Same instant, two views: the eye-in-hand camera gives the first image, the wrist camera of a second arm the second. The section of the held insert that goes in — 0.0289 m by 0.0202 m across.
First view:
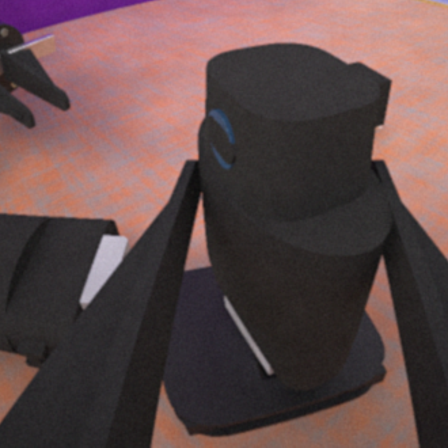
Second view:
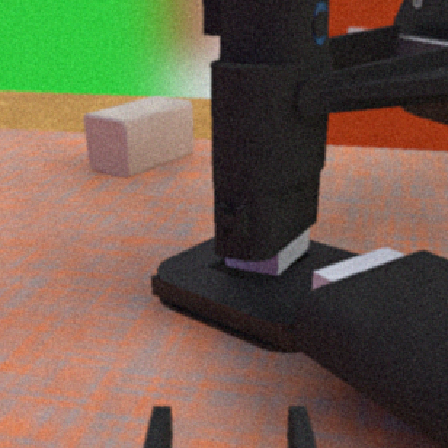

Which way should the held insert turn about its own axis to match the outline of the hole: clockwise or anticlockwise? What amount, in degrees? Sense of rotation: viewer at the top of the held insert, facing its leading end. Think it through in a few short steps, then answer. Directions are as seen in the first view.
Across its leading end, its midline runs from (247, 340) to (299, 316)
Matched to the hole, that would run from (244, 335) to (302, 321)
So it's rolled about 13° anticlockwise
=> 13 degrees clockwise
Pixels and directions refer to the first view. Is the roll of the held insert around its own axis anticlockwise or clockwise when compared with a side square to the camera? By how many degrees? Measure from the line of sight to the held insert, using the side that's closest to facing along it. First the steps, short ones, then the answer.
Across its leading end, its midline runs from (247, 340) to (299, 316)
Square to the camera, that would run from (244, 326) to (304, 330)
So it's rolled about 33° anticlockwise
=> 33 degrees anticlockwise
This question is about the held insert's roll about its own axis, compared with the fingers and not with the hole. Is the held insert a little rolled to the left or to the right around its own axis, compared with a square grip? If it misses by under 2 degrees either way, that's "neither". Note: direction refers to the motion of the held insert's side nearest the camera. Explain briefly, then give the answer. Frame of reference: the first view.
Across its leading end, its midline runs from (247, 340) to (299, 316)
Square in the fingers, that would run from (243, 327) to (304, 329)
So it's rolled about 31° to the right
=> right
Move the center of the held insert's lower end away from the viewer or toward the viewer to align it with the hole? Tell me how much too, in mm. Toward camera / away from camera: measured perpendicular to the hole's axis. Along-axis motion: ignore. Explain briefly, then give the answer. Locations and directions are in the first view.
The first view: leading end at (274, 328), hole at (284, 328)
The second view: leading end at (268, 257), hole at (260, 260)
Let g be the gap along the axis, d the offset away from the first view's camera, and s the offset to the right in the first view
s ≈ -3.2 mm
In the first view it looks 0.1 mm out along the axis: 0.55 g + 0.83 d + 0.02 s = 0.1
In the second view it looks 1.0 mm out along the axis: 0.91 g - 0.24 d + 0.34 s = 1.0
Solving: g = 2.0 mm, d = -1.1 mm
=> 1.1 mm away
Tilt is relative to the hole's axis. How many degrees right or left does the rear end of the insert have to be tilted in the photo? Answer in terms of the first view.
2° left.
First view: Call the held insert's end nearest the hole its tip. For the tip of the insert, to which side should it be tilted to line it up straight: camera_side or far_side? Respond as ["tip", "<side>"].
["tip", "camera_side"]
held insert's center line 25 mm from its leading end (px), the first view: (277, 281)
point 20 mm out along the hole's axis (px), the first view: (285, 291)
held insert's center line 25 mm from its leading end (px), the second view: (270, 189)
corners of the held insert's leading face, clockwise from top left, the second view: (227, 266), (260, 241), (306, 250), (277, 275)
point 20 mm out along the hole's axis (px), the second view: (261, 208)
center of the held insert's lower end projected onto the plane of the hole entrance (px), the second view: (268, 262)
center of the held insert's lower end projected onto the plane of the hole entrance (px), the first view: (274, 331)
